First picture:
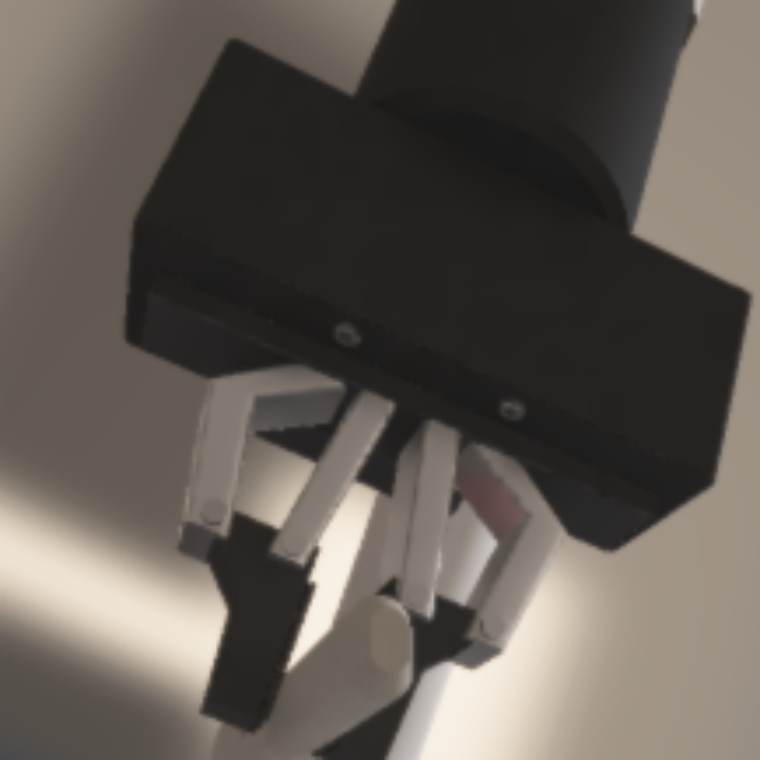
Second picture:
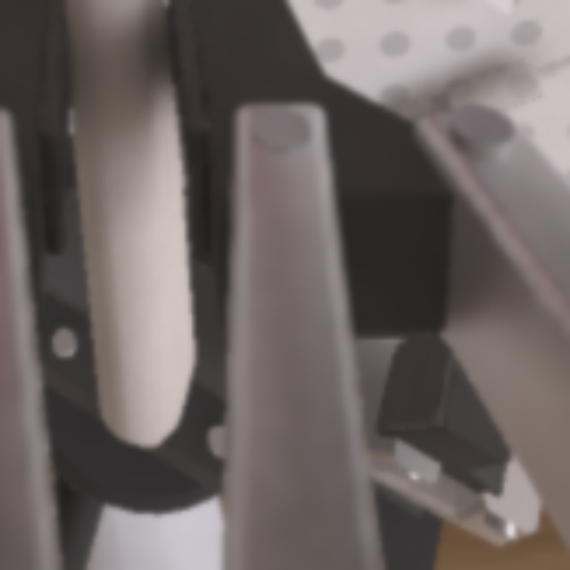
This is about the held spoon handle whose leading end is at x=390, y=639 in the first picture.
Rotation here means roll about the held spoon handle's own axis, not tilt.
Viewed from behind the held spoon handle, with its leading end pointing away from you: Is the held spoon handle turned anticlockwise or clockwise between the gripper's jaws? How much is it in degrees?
19° clockwise
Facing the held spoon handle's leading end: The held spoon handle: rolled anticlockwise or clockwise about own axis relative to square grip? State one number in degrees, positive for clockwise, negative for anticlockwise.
-19
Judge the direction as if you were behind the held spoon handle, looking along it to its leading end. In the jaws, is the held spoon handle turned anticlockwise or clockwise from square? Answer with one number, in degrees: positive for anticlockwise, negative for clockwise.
-19
